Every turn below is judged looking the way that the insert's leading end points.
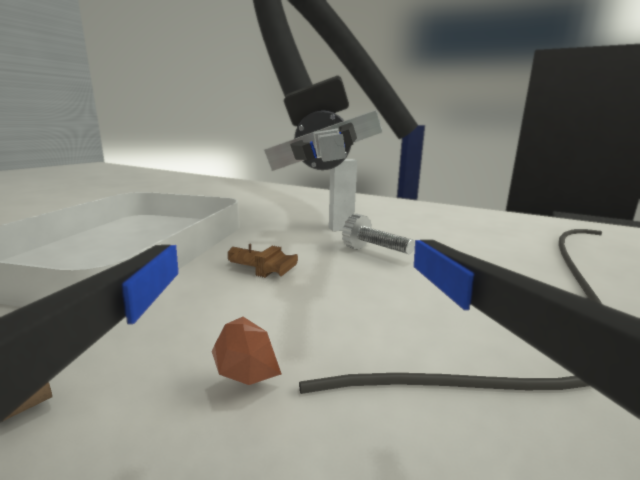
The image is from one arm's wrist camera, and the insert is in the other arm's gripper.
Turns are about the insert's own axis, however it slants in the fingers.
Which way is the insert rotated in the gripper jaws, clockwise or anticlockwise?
Anticlockwise
